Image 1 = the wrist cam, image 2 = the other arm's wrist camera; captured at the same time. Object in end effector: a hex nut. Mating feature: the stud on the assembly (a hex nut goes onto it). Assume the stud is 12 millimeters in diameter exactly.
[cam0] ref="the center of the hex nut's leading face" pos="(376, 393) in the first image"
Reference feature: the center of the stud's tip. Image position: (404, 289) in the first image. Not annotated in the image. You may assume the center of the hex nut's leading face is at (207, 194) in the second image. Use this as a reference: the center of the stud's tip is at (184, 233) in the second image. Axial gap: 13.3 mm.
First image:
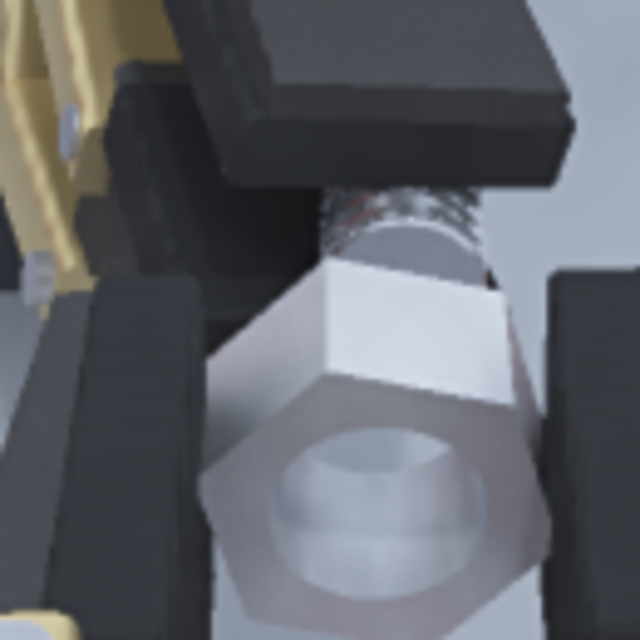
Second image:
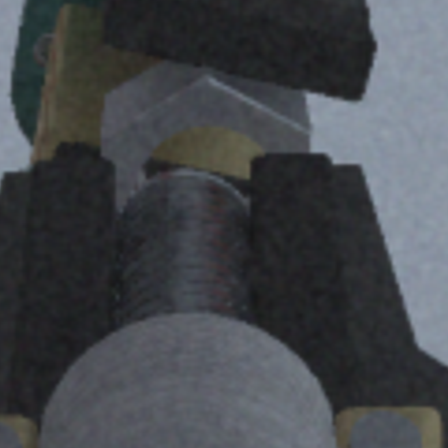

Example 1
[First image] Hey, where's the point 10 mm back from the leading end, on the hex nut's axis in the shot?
(378, 512)
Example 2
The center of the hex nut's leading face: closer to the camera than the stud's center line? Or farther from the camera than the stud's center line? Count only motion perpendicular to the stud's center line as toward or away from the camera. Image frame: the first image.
closer
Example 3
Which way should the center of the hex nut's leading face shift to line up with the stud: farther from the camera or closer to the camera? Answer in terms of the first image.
farther
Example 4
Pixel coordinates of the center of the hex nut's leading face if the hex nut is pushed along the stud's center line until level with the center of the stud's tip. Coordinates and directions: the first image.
(373, 257)
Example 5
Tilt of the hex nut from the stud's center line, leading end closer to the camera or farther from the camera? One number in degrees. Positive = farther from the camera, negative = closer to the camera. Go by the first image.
0
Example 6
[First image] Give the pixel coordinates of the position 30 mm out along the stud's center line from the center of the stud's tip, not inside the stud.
(418, 639)
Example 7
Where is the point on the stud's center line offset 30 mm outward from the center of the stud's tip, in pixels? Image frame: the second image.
(182, 95)
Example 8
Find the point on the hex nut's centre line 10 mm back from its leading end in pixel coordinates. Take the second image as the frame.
(205, 148)
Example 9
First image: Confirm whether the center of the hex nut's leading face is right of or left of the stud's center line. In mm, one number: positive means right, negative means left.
-2.1
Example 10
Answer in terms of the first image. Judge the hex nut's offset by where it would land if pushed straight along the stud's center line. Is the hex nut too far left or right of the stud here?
left
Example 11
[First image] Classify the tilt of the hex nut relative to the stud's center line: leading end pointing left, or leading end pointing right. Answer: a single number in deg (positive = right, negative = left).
0
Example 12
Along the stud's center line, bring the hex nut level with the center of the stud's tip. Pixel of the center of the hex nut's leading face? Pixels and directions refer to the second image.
(210, 264)
